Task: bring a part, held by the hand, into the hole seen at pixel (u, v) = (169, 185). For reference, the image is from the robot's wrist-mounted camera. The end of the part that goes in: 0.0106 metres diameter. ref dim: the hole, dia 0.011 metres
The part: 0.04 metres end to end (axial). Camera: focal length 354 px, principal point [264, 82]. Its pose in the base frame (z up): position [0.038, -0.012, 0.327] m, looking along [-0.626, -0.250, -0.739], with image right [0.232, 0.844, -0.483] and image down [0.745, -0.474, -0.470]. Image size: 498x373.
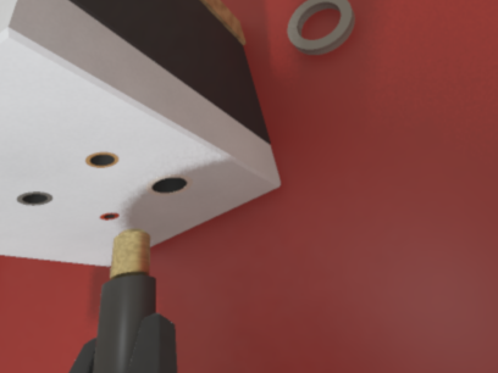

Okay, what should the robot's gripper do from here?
Tilt the part's rear end 3° right, pivoting on its tip. Shift the part 1.15 cm right and 0.90 cm to the near side. Then slide it straight in.

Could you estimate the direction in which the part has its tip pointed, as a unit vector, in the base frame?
[-1.00, 0.03, -0.05]

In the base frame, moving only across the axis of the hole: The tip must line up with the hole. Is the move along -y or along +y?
+y

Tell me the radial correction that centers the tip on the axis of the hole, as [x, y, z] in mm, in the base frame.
[0.0, 14.6, -1.1]

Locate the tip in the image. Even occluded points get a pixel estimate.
[132, 233]

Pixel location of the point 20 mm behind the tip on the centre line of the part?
[128, 307]

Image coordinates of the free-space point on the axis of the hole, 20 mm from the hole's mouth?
[174, 251]

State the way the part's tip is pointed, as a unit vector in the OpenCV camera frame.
[-0.19, -0.74, 0.65]

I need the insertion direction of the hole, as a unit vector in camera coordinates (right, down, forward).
[-0.23, -0.74, 0.63]

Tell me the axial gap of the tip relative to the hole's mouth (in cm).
0.99

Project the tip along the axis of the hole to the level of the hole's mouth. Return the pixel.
[132, 202]

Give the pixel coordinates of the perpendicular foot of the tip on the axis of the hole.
[171, 215]
